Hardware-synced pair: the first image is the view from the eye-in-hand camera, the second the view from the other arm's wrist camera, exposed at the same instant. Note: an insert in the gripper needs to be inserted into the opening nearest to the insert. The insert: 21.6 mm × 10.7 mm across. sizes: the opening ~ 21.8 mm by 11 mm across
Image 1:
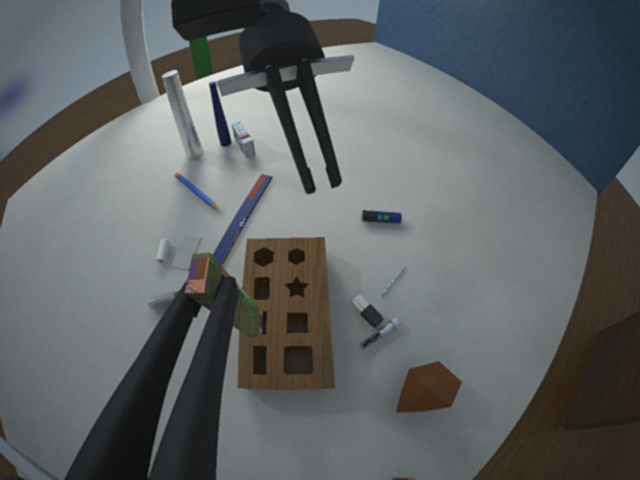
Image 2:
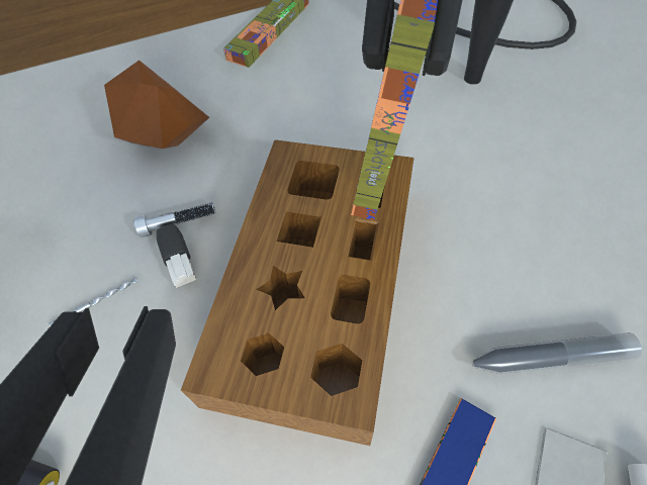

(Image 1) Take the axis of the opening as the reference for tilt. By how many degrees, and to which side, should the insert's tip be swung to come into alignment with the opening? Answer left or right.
7 degrees, left

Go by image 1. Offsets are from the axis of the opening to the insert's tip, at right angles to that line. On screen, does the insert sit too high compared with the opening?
No
